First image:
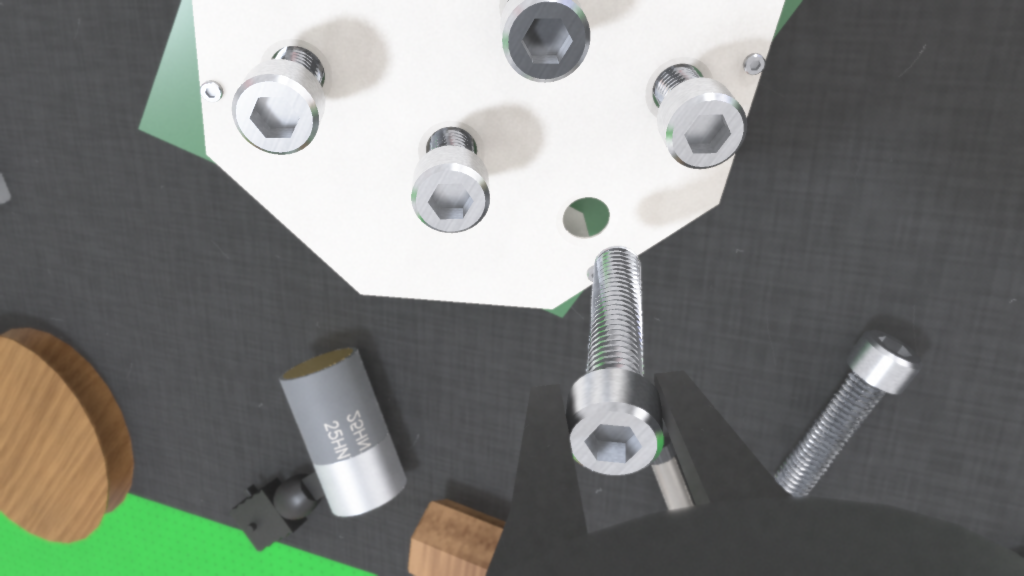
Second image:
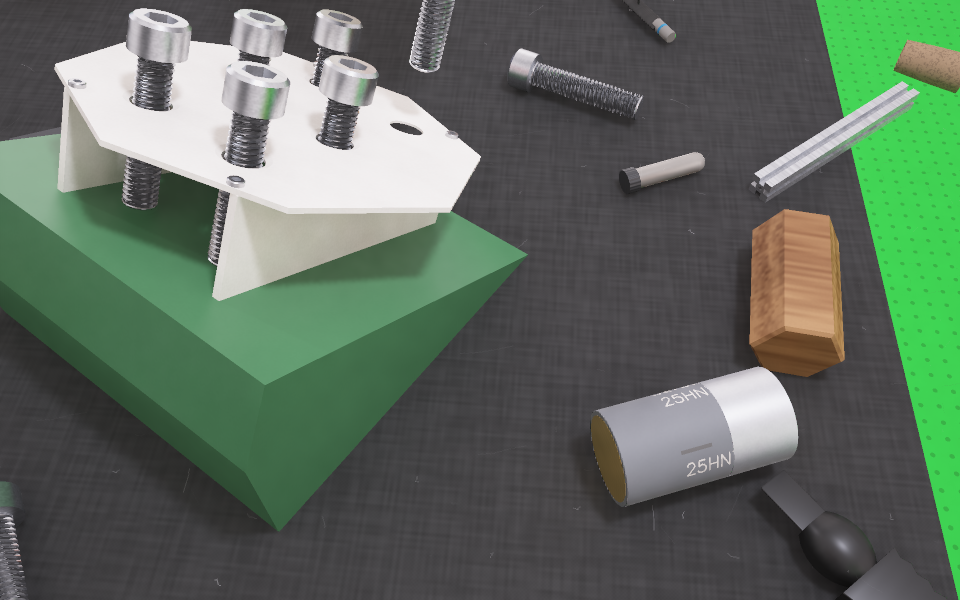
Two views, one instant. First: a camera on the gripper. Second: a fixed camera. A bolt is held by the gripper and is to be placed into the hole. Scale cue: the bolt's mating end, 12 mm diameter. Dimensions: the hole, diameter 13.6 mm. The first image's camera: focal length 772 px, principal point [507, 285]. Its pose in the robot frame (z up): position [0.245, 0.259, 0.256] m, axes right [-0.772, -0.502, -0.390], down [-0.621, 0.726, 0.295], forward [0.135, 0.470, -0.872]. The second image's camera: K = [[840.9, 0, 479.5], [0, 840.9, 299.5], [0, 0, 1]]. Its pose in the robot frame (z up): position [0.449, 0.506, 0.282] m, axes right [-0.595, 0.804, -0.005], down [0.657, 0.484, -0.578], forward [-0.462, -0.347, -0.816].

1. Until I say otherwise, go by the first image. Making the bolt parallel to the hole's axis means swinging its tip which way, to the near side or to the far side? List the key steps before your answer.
Tip at [617, 264]
50 mm back along its center line: [614, 391]
If it were straight, that would be at [658, 398]
The difference has a component of 15.2 px to the near side
At about 3.59 px/mm, that's 15.2 / 3.59 = 4.2 mm
Its back end leans asin(4.2 / 50) = 5° that way, so its tip points to the far side
=> Near side
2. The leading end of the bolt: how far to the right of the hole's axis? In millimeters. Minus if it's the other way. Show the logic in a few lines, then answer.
Tip at [617, 264], hole at [587, 220]
Gap along the axis ≈ 23.3 mm
Pushed straight in, it lands at [603, 219]
Its miss has a component of 15.9 px right
Scale that way ≈ 3.59 px/mm
Offset = 15.9 / 3.59 = 4.4 mm
=> 4.4
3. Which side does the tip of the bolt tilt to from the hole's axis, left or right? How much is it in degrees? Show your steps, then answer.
Tip at [617, 264]
50 mm back along its center line: [614, 391]
If it were straight, that would be at [658, 398]
The difference has a component of 40.8 px left
At about 4.97 px/mm, that's 40.8 / 4.97 = 8.2 mm
Its back end leans asin(8.2 / 50) = 9° that way, so its tip points right
=> Right, 9°
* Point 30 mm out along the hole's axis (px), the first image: [603, 279]
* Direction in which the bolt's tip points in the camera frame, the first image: [0.13, -0.54, 0.83]
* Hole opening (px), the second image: [407, 125]
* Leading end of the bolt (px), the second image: [423, 65]
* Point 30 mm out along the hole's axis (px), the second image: [427, 51]
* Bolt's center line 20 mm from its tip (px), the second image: [435, 16]
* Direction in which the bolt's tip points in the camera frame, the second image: [-0.25, 0.74, 0.63]
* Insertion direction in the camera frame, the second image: [-0.30, 0.83, 0.47]
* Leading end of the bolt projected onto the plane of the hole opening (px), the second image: [408, 122]
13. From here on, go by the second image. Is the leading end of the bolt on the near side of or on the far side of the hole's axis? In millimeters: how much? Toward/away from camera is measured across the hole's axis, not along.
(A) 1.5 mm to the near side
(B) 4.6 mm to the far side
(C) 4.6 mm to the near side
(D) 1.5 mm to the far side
B
